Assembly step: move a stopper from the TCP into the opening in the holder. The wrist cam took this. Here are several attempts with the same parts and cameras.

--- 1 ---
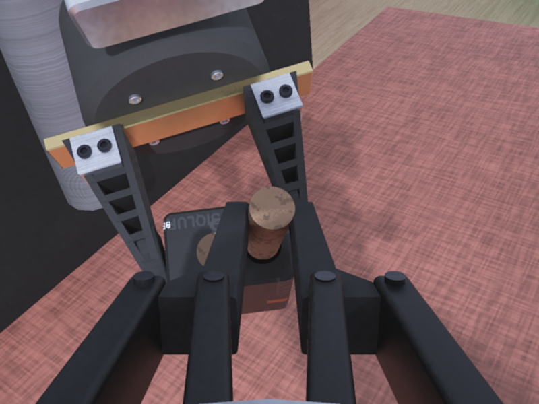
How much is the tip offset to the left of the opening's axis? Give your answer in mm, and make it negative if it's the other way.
0.0
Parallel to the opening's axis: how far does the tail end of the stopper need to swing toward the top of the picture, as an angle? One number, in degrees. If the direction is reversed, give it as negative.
-4.4
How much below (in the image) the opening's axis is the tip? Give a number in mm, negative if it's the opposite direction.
0.0
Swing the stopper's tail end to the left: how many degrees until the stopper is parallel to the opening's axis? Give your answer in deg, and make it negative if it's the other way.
5.6

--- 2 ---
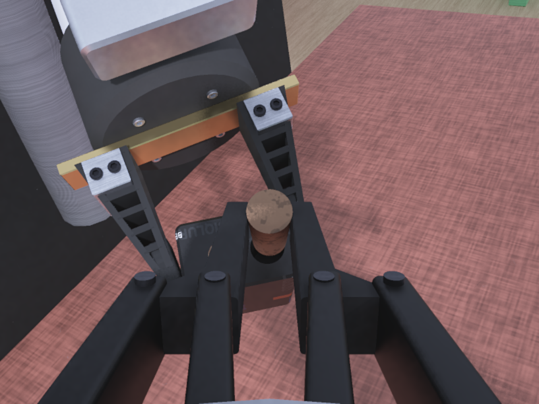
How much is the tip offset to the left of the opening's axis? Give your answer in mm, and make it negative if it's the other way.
-0.9
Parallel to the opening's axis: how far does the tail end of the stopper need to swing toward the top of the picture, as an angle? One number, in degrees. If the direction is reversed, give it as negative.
0.0
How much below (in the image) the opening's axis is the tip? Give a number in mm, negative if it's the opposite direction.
2.6
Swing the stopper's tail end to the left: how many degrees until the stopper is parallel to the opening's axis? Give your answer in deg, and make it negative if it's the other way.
0.0

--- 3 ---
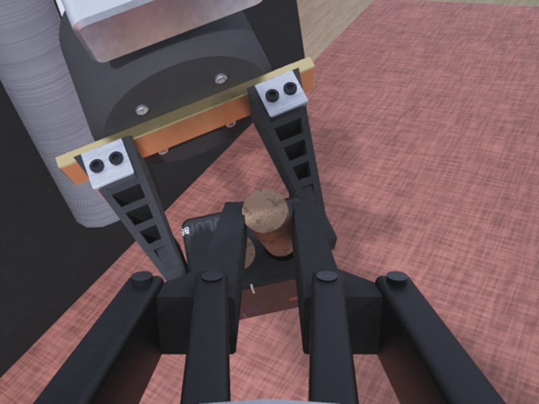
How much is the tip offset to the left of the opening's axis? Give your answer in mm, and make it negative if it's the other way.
0.4
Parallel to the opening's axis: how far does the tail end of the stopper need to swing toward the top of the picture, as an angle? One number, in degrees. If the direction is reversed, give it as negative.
-0.7
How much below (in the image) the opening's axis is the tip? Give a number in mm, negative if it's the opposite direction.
0.0
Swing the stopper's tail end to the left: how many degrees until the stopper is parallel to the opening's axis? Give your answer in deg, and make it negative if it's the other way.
-7.5

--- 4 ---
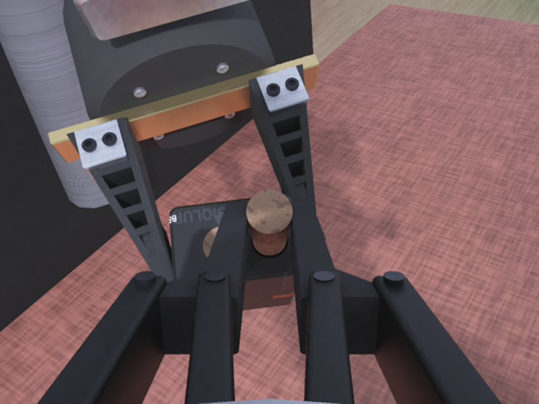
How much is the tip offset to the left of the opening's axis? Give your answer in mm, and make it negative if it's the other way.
0.0
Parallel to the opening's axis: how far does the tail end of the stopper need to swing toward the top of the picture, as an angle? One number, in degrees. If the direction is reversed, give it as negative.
0.2
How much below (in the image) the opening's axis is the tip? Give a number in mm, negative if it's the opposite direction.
0.1
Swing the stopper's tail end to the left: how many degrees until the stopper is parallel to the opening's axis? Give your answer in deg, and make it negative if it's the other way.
0.0

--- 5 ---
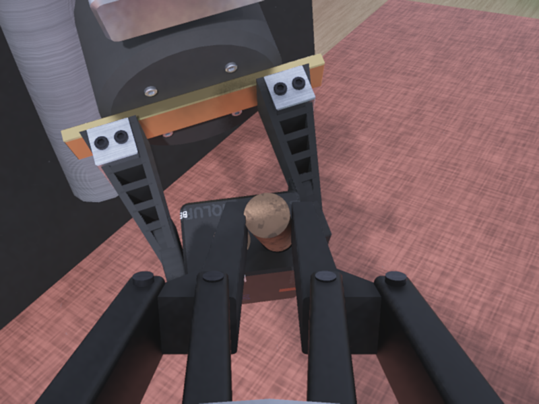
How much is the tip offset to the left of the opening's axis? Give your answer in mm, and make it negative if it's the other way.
0.2
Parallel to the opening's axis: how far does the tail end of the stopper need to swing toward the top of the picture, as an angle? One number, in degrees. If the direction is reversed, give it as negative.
4.0
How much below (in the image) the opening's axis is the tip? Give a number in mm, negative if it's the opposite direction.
1.7
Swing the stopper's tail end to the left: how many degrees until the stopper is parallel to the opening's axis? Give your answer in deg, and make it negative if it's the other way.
-6.1

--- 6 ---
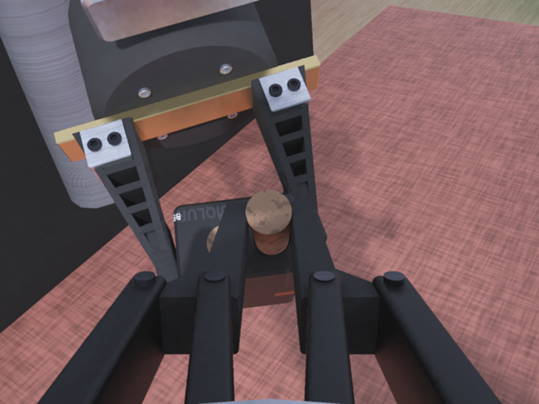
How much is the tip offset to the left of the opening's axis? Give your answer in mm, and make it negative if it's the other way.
0.1
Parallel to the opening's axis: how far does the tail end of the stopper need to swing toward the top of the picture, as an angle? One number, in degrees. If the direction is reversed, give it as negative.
0.9
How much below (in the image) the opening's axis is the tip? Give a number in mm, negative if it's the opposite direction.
1.5
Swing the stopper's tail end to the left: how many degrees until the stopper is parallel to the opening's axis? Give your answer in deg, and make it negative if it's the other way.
-1.9

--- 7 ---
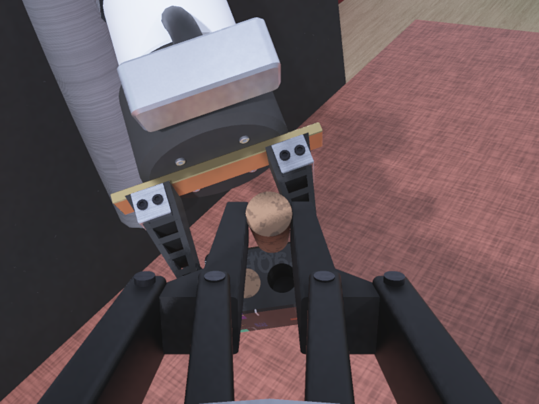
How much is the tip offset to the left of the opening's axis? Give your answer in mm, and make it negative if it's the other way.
-0.1
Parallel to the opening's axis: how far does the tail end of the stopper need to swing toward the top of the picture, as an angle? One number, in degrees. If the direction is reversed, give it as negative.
3.2
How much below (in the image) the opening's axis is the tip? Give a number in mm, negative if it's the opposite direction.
-4.3
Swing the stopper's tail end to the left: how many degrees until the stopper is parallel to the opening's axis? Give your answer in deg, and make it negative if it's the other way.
2.9

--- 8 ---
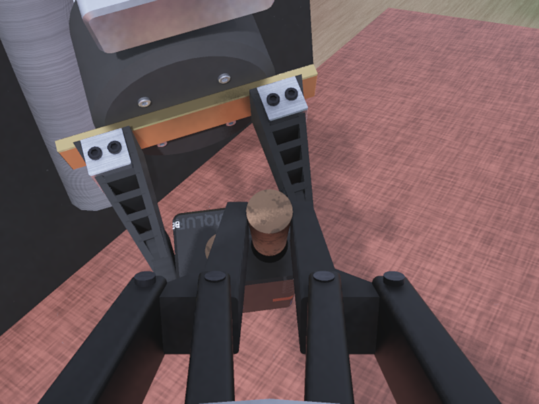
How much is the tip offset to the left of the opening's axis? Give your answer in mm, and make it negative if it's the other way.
0.0
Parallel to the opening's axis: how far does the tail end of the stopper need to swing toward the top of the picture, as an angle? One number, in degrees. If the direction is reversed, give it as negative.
0.0
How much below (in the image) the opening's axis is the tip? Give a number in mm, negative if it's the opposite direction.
0.0
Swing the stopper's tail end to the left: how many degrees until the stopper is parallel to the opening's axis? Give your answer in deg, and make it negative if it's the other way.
0.0
